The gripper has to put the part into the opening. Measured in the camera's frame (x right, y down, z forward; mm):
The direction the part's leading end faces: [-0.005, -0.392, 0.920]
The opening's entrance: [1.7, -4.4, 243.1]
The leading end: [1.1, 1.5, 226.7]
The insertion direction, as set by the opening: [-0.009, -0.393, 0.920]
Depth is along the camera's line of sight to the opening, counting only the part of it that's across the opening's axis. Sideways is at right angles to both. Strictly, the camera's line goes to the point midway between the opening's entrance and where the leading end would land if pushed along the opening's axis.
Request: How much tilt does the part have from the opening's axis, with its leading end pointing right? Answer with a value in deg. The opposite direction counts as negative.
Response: 0
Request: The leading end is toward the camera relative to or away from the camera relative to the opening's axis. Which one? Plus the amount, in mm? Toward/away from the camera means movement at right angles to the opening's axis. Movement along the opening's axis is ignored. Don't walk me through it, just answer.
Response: Toward, 1 mm
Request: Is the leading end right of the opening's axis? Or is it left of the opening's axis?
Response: Left
